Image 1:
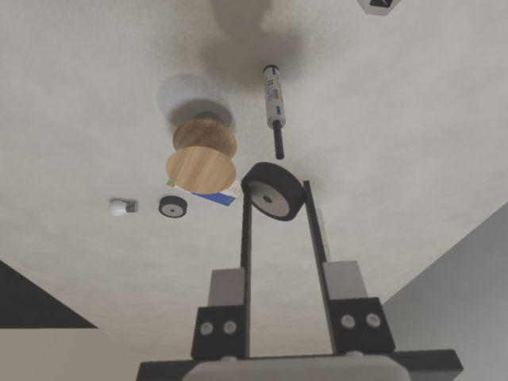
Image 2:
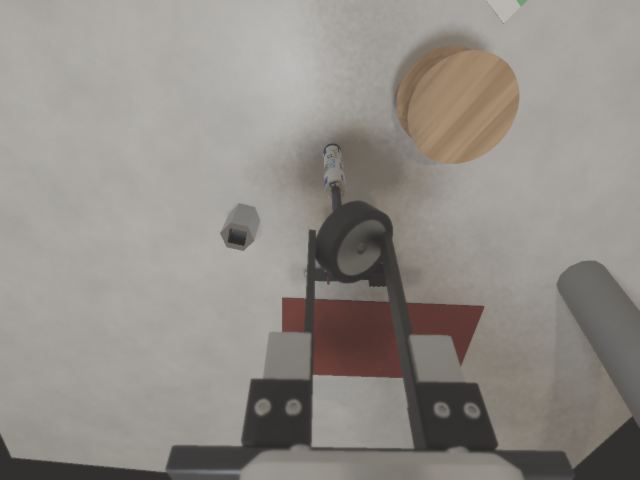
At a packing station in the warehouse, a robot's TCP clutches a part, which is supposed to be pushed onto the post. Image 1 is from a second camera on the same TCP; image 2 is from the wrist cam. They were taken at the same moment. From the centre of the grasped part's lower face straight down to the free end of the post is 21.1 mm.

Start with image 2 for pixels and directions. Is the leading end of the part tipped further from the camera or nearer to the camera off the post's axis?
nearer
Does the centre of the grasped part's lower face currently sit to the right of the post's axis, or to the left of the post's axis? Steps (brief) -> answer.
Leading end at [346, 236], post at [338, 216]
Gap along the axis ≈ 21.1 mm
Pushed straight on, it lands at [343, 214]
Its miss has a component of 5.7 px to the right
Scale that way ≈ 1.99 px/mm
Offset = 5.7 / 1.99 = 2.9 mm
Answer: right
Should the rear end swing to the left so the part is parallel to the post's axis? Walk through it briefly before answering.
Leading end at [346, 236]
10 mm back along its center line: [360, 246]
If it were straight, that would be at [347, 248]
The difference has a component of 12.9 px to the right
At about 2.33 px/mm, that's 12.9 / 2.33 = 5.5 mm
Its rear end leans asin(5.5 / 10) = 33° that way, so its leading end points to the left
Answer: yes
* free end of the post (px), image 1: [280, 156]
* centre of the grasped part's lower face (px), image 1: [278, 185]
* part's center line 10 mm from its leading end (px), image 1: [268, 197]
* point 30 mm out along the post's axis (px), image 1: [284, 195]
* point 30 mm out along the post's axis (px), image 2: [341, 249]
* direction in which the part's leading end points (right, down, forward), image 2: [-0.56, -0.45, 0.70]
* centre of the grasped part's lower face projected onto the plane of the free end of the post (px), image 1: [275, 158]
